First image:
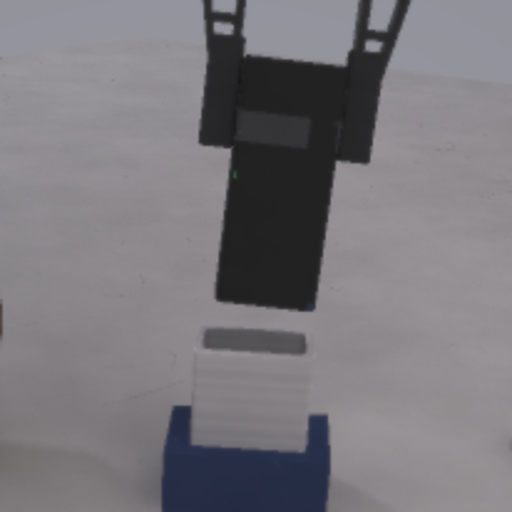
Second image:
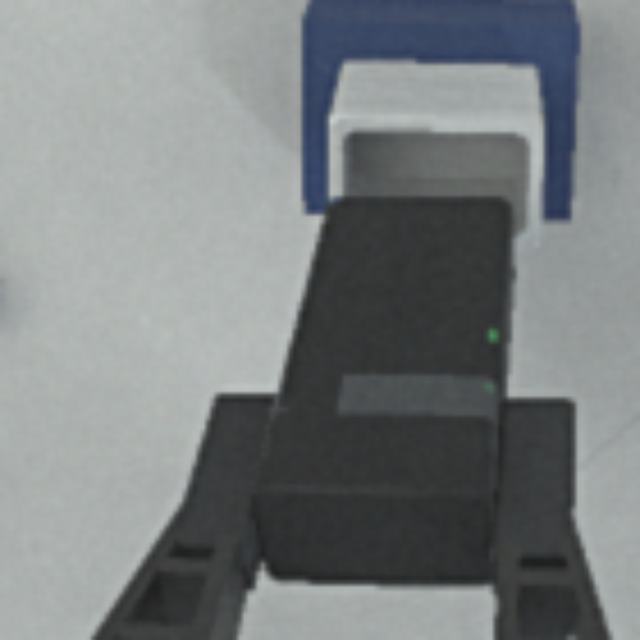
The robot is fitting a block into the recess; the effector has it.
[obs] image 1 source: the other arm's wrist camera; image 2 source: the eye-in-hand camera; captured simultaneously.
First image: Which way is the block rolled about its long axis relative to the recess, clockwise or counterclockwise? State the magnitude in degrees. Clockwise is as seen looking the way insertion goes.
3.1 degrees counterclockwise
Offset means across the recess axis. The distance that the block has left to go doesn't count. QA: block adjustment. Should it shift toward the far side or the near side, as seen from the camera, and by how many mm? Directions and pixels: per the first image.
Near side, 5 mm
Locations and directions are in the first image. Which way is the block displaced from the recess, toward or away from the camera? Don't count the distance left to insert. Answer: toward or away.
away
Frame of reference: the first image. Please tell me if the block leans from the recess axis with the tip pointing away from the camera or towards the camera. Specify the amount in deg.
9.8 degrees towards
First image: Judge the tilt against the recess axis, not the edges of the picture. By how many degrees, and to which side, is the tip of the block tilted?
3.6° to the left
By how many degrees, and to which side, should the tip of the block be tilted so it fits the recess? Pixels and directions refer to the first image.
3.6° to the right
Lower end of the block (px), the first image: [263, 302]
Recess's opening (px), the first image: [254, 341]
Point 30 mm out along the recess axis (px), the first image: [262, 217]
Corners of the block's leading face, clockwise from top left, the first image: [216, 293], [308, 304], [312, 312], [217, 301]
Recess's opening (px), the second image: [435, 184]
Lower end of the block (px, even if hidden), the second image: [421, 240]
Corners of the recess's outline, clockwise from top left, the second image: [341, 129], [531, 133], [527, 237], [342, 233]
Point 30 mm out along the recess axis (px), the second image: [430, 280]
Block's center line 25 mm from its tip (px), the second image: [402, 359]
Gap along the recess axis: 8 mm
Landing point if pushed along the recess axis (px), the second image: [423, 216]
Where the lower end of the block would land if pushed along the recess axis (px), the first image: [261, 335]
